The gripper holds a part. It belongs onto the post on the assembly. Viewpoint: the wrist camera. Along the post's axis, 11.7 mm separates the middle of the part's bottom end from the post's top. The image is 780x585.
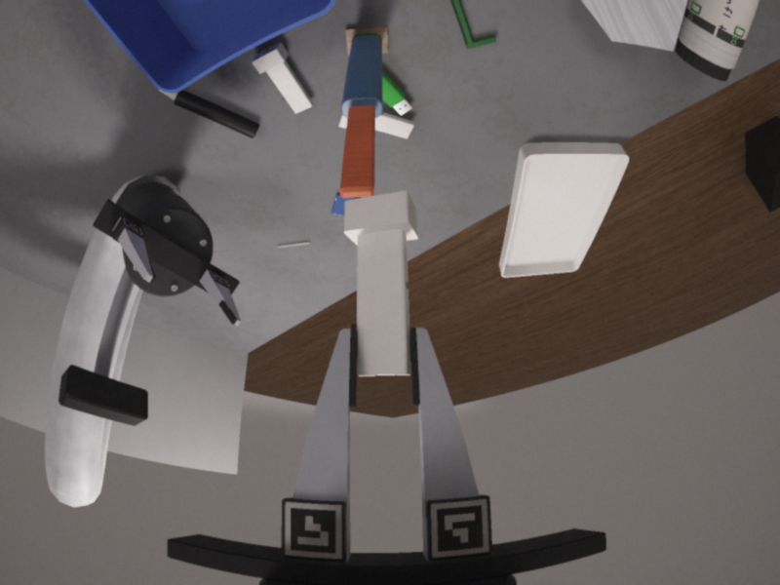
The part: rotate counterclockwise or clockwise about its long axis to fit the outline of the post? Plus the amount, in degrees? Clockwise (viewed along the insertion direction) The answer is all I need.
15° clockwise

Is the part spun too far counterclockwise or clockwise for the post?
Counterclockwise

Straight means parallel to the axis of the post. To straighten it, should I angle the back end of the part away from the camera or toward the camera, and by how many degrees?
Toward the camera, 15 degrees

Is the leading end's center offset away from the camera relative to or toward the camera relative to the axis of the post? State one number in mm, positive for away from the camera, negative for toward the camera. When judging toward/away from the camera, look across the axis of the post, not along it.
-7.1

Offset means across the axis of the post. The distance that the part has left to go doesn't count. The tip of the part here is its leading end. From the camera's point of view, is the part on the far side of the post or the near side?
The near side

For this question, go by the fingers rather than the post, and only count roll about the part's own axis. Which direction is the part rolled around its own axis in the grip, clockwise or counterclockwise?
Counterclockwise
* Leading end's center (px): (381, 204)
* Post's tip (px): (357, 194)
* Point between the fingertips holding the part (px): (383, 330)
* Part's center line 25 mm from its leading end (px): (382, 271)
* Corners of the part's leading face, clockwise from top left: (343, 200), (407, 189), (416, 208), (358, 217)
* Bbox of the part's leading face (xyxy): [343, 189, 416, 217]
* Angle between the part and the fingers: 16°
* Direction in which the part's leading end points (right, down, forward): [-0.02, -0.97, 0.26]
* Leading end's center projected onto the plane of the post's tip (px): (381, 182)
